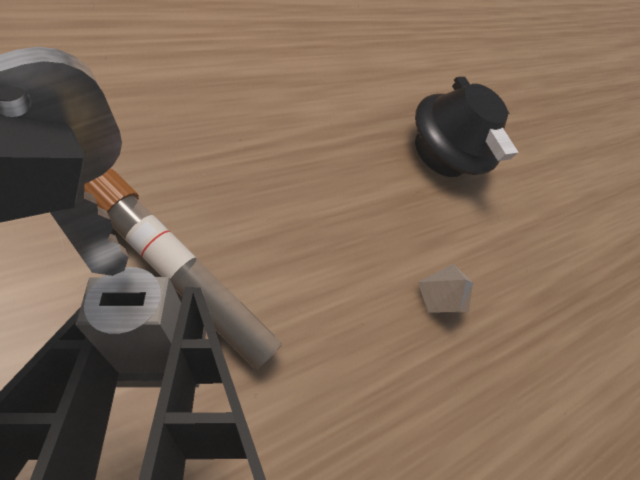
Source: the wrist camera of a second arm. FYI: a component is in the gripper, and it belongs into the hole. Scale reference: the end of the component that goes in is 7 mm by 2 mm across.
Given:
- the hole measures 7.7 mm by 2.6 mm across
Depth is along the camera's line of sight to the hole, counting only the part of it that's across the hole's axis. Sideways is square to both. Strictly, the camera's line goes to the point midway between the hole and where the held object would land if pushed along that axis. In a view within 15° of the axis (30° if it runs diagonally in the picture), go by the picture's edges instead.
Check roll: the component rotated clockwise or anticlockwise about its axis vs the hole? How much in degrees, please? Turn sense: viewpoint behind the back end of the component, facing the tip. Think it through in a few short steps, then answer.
Across its tip, its midline runs from (110, 271) to (122, 266)
Matched to the hole, that would run from (110, 269) to (122, 269)
So it's rolled about 29° anticlockwise
Answer: 29° anticlockwise

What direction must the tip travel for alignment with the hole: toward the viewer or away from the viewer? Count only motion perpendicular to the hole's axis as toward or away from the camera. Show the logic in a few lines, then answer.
Tip at (116, 269), hole at (122, 299)
Gap along the axis ≈ 3.0 mm
Pushed straight in, it lands at (122, 278)
Its miss has a component of 18.6 px away from the viewer
Scale that way ≈ 4.67 px/mm
Offset = 18.6 / 4.67 = 4.0 mm
Answer: Toward

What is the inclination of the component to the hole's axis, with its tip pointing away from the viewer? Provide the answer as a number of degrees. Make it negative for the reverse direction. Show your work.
Tip at (116, 269)
30 mm back along its center line: (39, 143)
If it were straight, that would be at (39, 143)
The difference has a component of 0.0 px away from the viewer
At about 5.38 px/mm, that's 0.0 / 5.38 = 0.0 mm
Its back end leans asin(0.0 / 30) = 0° that way
Answer: 0
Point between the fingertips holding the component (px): (65, 142)
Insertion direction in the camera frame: [0.00, 0.57, 0.82]
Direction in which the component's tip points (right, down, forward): [0.00, 0.57, 0.82]
